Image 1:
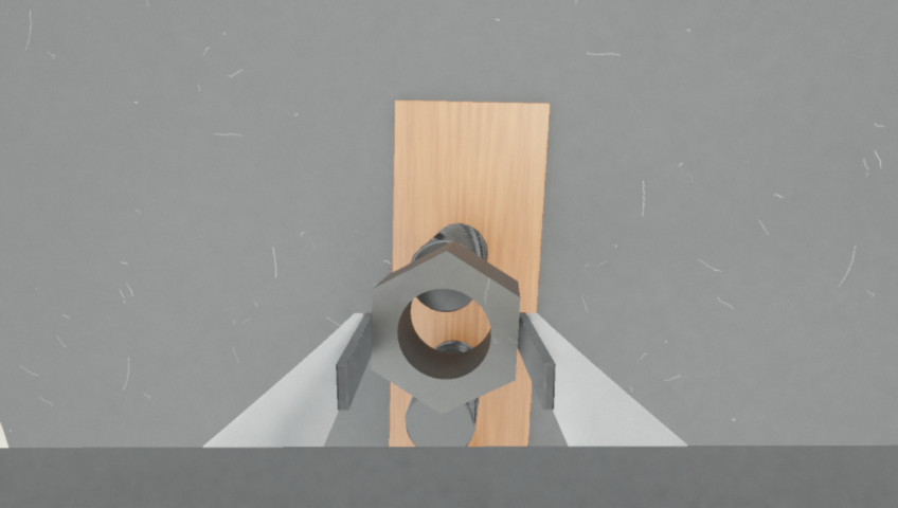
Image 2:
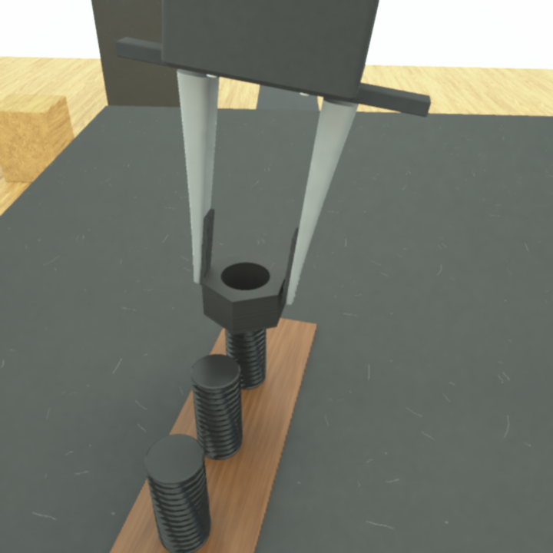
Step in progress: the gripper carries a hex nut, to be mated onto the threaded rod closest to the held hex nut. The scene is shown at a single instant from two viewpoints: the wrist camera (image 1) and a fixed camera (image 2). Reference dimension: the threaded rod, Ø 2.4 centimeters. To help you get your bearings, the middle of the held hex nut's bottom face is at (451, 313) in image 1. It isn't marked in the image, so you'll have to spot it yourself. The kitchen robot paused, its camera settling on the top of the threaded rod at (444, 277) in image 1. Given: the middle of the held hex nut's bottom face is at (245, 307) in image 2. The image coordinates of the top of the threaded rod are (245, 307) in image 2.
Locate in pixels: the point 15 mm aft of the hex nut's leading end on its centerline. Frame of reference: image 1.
(446, 328)

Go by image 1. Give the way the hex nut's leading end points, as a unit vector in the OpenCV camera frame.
[0.11, -0.16, 0.98]

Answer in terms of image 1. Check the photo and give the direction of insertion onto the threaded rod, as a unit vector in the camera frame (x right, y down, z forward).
[0.11, -0.16, 0.98]

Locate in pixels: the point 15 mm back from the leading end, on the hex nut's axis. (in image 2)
(245, 284)

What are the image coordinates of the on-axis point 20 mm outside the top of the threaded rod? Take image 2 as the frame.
(244, 277)

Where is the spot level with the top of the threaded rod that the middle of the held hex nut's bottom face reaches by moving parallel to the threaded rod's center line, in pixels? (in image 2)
(246, 318)

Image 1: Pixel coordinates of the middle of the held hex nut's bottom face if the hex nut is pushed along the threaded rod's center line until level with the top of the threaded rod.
(454, 307)

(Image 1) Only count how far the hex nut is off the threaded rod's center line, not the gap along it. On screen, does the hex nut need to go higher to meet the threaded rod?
Yes

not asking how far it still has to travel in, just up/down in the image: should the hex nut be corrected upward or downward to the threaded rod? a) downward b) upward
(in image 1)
b

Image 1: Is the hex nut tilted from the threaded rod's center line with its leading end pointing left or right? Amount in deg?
0°

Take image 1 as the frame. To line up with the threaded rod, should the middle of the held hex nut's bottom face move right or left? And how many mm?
3.0 mm left

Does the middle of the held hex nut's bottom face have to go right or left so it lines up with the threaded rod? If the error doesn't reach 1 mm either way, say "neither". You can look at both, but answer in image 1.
Left
